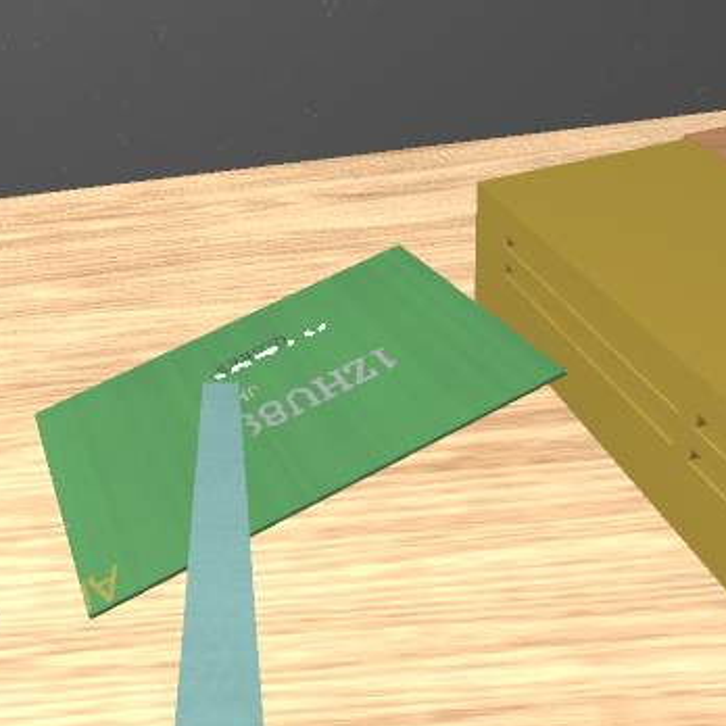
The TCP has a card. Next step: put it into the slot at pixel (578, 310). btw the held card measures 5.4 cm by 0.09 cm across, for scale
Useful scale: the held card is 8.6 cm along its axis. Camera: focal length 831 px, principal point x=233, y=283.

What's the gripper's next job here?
Tilt the card's back end 13 degrees toward the top of the picture and 3 degrees to the far side, pivoting on its leading end. Move the card 6.1 mm toward the bottom of the picture and 13.2 mm to the near side. Then slide it straight in.
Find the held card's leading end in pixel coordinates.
x=471, y=300
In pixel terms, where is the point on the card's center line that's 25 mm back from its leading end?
x=359, y=354
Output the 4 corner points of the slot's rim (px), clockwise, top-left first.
x=506, y=236, x=679, y=398, x=676, y=411, x=505, y=246
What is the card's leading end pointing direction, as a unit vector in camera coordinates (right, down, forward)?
[0.90, -0.41, 0.17]
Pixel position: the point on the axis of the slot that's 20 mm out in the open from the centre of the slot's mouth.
x=472, y=333
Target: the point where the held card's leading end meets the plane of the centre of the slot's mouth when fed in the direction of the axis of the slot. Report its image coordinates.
x=537, y=285
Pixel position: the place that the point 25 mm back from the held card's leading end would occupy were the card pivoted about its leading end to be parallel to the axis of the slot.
x=347, y=327
